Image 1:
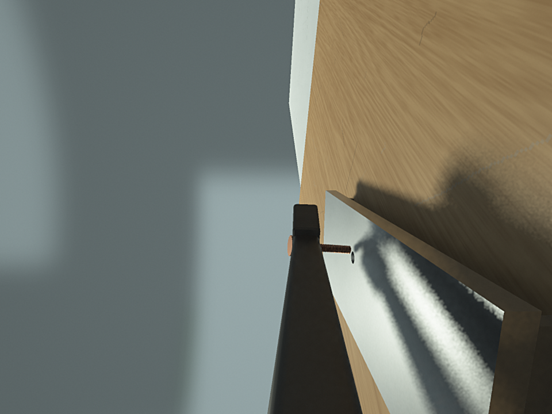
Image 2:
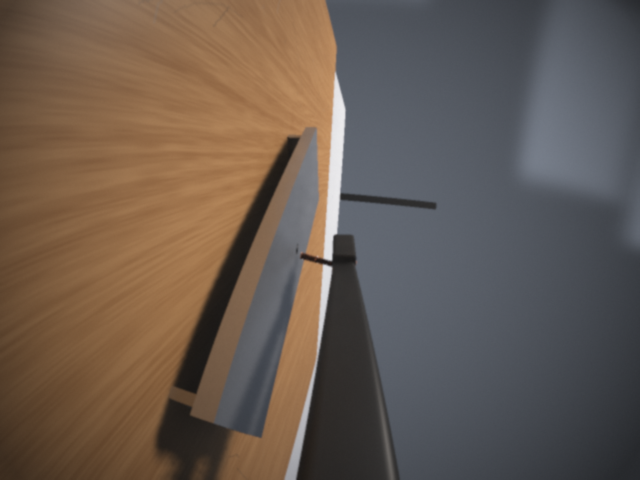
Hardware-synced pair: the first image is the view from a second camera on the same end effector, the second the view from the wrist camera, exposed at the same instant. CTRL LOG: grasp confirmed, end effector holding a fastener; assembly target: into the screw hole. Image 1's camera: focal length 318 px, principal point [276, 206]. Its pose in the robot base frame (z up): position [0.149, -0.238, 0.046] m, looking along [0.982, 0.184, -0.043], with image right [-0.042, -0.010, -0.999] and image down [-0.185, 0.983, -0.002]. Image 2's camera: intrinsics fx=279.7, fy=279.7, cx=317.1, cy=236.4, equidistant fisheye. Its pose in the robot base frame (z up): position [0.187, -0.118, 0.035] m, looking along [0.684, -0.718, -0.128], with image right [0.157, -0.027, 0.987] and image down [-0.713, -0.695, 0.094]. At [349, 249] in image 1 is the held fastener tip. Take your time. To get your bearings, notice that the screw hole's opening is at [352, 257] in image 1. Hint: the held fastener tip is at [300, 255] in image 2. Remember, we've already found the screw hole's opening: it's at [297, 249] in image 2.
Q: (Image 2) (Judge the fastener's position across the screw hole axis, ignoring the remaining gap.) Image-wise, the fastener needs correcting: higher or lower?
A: Higher
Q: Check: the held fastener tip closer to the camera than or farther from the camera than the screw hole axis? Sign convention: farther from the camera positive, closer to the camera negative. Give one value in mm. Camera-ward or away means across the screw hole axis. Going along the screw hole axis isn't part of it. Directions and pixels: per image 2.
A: 2.1
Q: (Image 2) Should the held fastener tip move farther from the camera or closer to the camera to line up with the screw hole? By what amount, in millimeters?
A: closer, 2.1 mm
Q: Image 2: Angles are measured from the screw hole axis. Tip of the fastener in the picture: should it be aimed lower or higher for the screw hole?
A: lower
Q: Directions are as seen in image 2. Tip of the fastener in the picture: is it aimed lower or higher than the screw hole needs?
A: higher
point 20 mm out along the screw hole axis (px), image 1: [297, 257]
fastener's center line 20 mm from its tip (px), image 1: [295, 246]
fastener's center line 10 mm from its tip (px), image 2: [325, 262]
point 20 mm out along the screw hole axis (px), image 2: [348, 254]
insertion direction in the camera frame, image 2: [-0.99, -0.09, 0.13]
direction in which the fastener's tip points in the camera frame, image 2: [-0.96, -0.25, 0.13]
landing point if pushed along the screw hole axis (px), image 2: [297, 255]
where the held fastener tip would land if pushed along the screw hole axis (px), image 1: [353, 249]
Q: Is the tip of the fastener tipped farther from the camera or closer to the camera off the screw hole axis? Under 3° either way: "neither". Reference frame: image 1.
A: farther
